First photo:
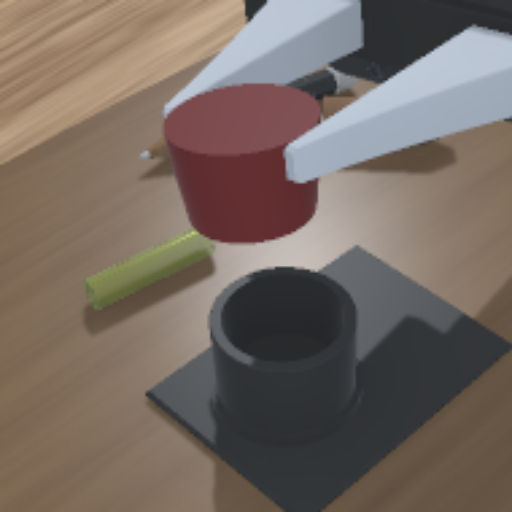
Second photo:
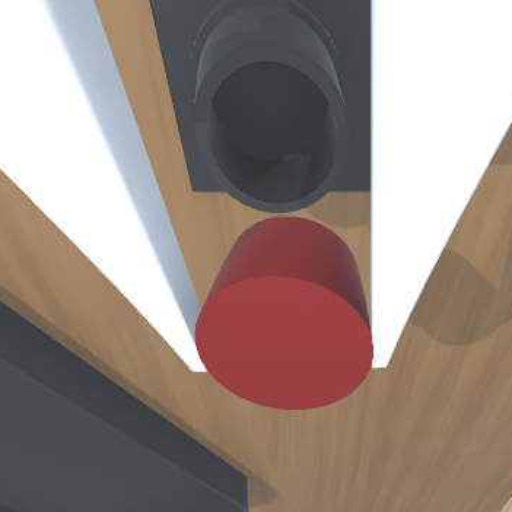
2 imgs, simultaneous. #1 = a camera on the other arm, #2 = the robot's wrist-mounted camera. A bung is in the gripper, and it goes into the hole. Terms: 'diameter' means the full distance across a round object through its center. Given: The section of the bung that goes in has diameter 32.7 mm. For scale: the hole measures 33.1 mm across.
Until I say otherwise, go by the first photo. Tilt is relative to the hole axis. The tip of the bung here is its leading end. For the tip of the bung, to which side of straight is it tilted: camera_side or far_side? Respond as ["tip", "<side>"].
["tip", "camera_side"]
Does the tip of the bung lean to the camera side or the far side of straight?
It leans to the camera side, by 7.6°.
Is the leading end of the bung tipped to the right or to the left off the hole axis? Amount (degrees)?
right, 3.0°
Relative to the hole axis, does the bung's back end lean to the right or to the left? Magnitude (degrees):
left, 3.0°
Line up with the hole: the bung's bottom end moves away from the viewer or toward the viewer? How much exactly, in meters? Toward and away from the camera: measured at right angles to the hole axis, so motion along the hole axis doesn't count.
away, 0.008 m
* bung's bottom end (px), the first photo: [252, 208]
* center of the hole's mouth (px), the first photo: [283, 316]
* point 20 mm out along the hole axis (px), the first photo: [280, 259]
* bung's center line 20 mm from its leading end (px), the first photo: [243, 131]
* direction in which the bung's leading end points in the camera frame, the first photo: [0.08, 0.72, 0.69]
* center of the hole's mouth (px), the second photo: [274, 140]
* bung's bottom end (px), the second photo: [294, 280]
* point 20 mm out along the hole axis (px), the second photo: [277, 182]
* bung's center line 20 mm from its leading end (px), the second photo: [287, 340]
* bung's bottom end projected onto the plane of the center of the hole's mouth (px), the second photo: [283, 178]
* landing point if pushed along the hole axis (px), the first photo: [261, 338]
